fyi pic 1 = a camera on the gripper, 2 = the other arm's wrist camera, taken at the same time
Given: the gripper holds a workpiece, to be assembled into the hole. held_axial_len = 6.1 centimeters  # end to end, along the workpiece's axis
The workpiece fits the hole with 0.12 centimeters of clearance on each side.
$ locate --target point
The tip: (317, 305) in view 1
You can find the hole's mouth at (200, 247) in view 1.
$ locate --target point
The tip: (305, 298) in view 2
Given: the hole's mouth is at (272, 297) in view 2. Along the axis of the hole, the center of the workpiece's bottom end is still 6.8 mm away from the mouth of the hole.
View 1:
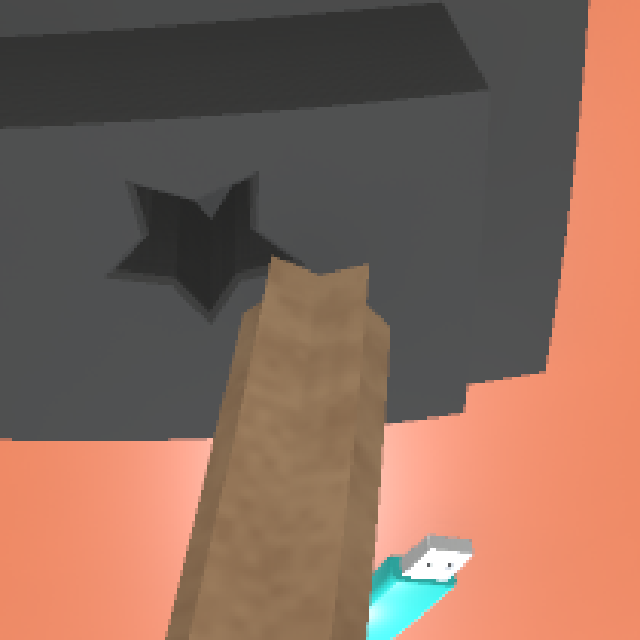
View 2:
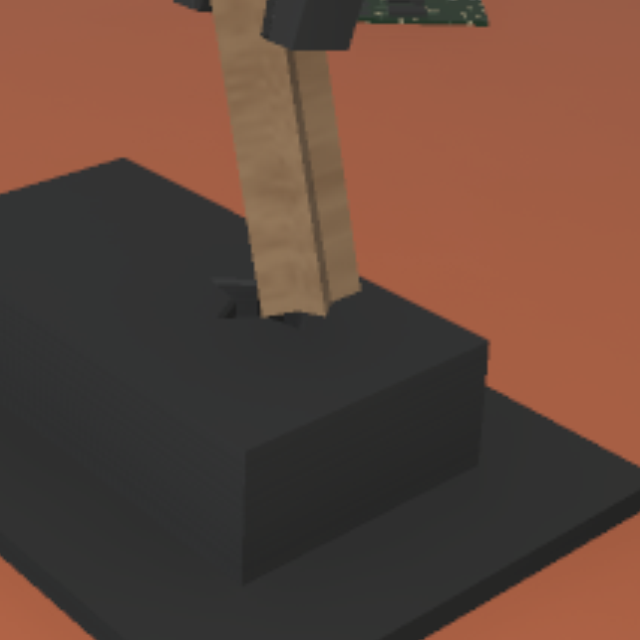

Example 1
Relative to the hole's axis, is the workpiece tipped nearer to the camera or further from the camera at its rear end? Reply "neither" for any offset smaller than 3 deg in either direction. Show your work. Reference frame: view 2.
If it were straight, the workpiece would be seen about 62° from end-on
It's seen about 67° from end-on
Its rear end leans 67 - 62 = 5° further from the camera, so its tip points nearer to the camera
Final answer: further
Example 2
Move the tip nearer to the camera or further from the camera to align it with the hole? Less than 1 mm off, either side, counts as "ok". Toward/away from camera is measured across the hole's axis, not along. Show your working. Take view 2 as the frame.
View 2: tip at (305, 298), hole at (272, 297)
View 1: tip at (317, 305), hole at (200, 247)
Let g be the gap along the axis, d the offset away from view 2's camera, and s the offset to the right in view 2
s ≈ 5.8 mm
In view 2 it looks 0.0 mm out along the axis: 0.88 g + 0.47 d - 0.01 s = 0.0
In view 1 it looks 13.7 mm across the axis (right is positive): -0.8 d + 0.6 s = 13.7
Solving: g = 6.9 mm, d = -12.8 mm
Final answer: further
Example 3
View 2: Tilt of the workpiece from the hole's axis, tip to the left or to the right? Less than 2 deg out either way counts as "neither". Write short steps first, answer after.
Tip at (305, 298)
50 mm back along its center line: (261, 11)
If it were straight, that would be at (318, 15)
The difference has a component of 57.0 px to the left
At about 6.37 px/mm, that's 57.0 / 6.37 = 8.9 mm
Its rear end leans asin(8.9 / 50) = 10° that way, so its tip points to the right
Final answer: right
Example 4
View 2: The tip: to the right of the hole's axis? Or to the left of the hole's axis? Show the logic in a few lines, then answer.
Tip at (305, 298), hole at (272, 297)
Gap along the axis ≈ 6.8 mm
Pushed straight in, it lands at (304, 333)
Its miss has a component of 33.4 px to the right
Scale that way ≈ 5.79 px/mm
Offset = 33.4 / 5.79 = 5.8 mm
Final answer: right
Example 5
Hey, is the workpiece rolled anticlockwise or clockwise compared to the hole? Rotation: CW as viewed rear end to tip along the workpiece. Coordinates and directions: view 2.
clockwise
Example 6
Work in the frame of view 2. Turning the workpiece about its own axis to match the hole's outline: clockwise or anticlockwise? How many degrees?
anticlockwise, 4 deg
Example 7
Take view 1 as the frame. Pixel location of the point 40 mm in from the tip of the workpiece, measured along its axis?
(268, 617)
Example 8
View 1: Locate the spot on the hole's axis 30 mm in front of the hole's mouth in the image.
(194, 439)
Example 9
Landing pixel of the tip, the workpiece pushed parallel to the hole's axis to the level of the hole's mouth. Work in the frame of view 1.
(312, 268)
